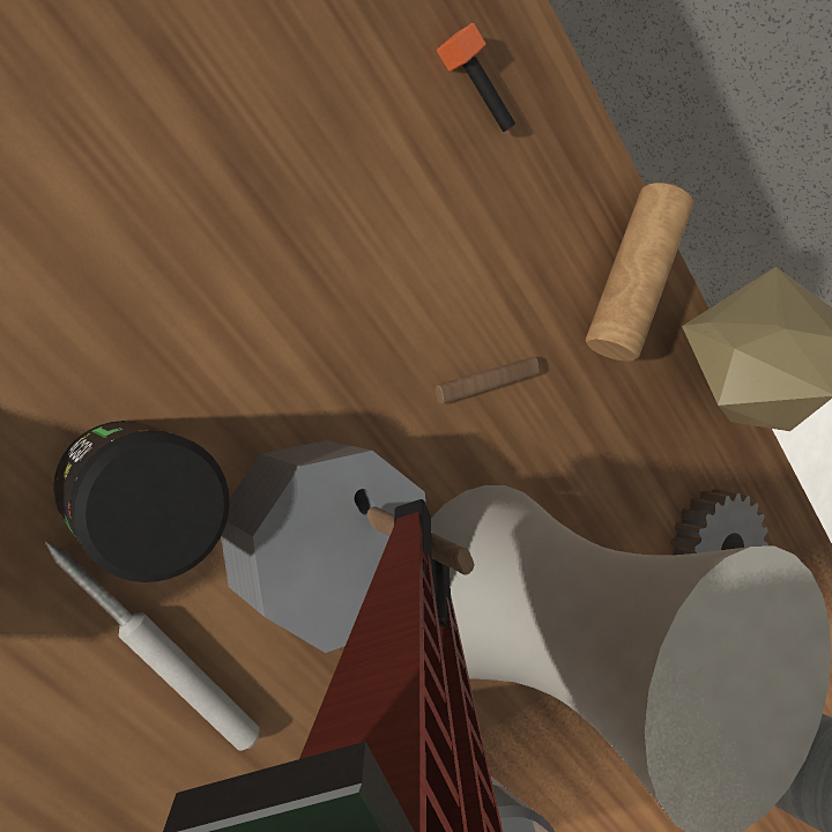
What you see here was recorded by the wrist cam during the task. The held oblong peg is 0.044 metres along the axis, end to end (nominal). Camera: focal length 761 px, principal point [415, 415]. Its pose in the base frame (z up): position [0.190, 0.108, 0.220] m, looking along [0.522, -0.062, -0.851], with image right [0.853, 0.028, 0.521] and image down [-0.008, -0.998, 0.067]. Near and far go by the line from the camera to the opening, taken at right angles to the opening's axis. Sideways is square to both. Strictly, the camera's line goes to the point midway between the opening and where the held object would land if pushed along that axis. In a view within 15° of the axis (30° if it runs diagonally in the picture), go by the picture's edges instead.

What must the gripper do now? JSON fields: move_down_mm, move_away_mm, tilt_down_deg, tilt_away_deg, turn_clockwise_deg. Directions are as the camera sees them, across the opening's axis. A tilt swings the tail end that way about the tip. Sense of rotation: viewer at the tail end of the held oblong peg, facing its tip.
{"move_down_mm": -3.1, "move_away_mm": -3.3, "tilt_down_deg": -3, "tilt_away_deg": -2, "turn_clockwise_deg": -2}
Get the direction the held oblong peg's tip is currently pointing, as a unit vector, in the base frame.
[-0.01, 0.06, -1.00]
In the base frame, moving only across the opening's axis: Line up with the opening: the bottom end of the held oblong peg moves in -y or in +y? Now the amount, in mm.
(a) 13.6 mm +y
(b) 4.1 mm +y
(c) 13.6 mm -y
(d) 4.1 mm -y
b
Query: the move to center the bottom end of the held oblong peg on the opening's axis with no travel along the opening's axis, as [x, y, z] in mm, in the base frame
[-1.9, 4.1, 0.0]
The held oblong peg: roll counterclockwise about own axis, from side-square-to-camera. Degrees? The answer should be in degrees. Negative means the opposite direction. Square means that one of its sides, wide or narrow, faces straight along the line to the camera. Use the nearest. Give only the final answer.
-34
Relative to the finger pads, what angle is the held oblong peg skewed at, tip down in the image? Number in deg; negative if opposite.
+1
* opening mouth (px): [364, 501]
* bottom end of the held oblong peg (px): [374, 517]
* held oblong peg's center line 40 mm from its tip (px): [456, 557]
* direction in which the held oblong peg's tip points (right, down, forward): [-0.53, -0.12, 0.84]
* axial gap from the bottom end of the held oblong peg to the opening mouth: 2.9 mm
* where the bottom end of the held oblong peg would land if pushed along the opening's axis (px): [370, 515]
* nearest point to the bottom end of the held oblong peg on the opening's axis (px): [369, 503]
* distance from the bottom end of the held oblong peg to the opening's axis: 4.5 mm
